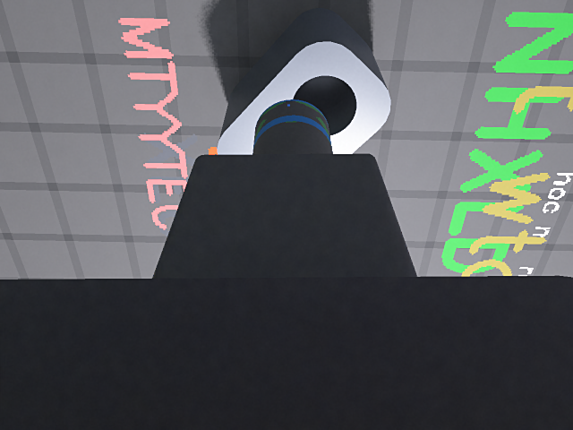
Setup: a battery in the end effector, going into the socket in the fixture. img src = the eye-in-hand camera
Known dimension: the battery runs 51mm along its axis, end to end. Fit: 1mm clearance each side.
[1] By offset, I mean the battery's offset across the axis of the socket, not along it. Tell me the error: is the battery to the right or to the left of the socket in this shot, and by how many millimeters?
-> To the left, 7.4 millimeters

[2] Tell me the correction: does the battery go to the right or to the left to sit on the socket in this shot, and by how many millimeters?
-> To the right, 7.4 millimeters

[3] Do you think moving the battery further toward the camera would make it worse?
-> Yes

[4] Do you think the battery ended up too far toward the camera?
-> Yes

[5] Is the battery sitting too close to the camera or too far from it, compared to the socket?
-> Too close
